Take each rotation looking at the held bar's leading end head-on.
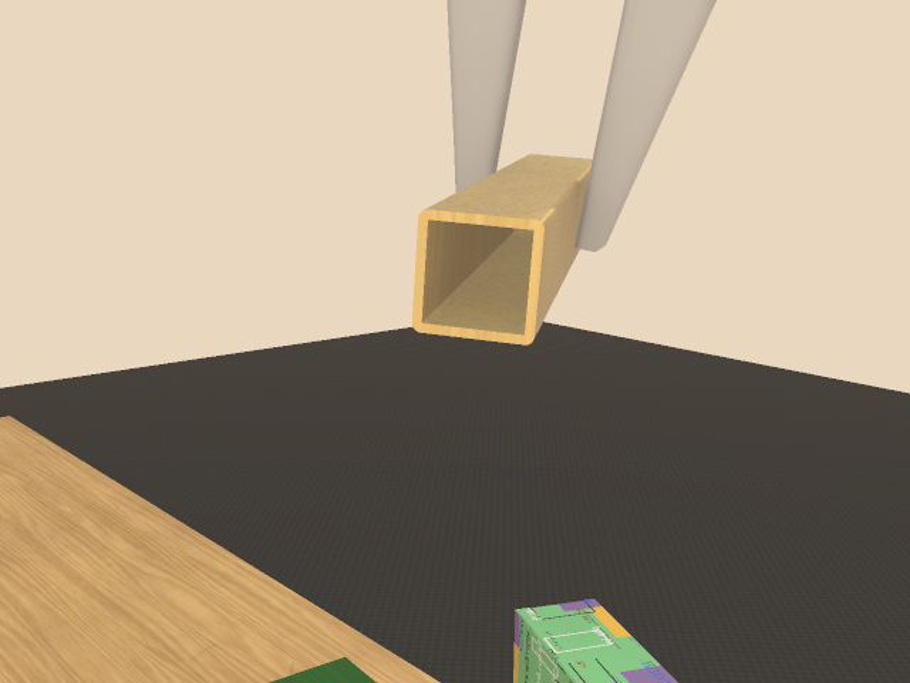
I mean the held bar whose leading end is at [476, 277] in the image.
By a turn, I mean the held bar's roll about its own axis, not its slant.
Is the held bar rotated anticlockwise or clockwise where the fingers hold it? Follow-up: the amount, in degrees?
Anticlockwise, 6°
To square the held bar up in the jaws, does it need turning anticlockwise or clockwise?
Clockwise
